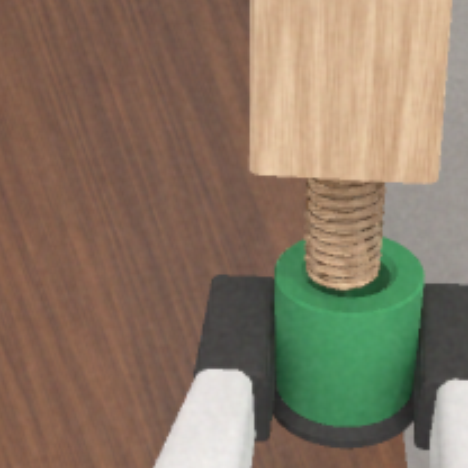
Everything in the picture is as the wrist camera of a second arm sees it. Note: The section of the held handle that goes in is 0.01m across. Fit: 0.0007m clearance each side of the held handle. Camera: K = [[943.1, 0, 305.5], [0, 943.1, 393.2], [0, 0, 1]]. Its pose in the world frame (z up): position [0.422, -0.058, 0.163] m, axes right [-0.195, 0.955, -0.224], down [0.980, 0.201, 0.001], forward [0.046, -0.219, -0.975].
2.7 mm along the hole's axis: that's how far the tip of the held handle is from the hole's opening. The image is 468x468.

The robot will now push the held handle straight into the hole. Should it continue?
Not yet. Move the held handle 1.0 mm to the right and 4.1 mm further from the camera. Then guide it straight in.

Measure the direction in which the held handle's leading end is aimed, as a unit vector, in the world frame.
[0.77, 0.00, -0.64]

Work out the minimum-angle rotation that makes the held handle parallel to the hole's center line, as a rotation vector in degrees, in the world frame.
[0, 0, 0]

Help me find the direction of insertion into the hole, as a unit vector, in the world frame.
[0.77, 0.00, -0.64]

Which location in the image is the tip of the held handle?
(342, 269)

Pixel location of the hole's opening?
(349, 269)

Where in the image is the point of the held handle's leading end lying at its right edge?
(378, 270)

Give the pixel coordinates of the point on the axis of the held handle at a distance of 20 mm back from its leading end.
(348, 126)

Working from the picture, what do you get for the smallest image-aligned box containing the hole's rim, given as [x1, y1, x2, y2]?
[307, 247, 390, 293]

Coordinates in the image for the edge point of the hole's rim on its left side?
(307, 268)

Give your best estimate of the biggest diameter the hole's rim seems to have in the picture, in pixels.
83 px

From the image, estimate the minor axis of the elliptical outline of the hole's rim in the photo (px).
46 px

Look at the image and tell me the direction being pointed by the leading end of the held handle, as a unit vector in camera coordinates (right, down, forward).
[-0.01, 0.75, 0.66]

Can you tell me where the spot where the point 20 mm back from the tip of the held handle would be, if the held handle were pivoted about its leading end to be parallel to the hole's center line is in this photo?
(347, 126)

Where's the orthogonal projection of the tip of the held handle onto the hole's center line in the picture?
(350, 252)

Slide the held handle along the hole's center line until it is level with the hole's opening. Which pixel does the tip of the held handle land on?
(341, 286)

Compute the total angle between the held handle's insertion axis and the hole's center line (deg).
0 degrees
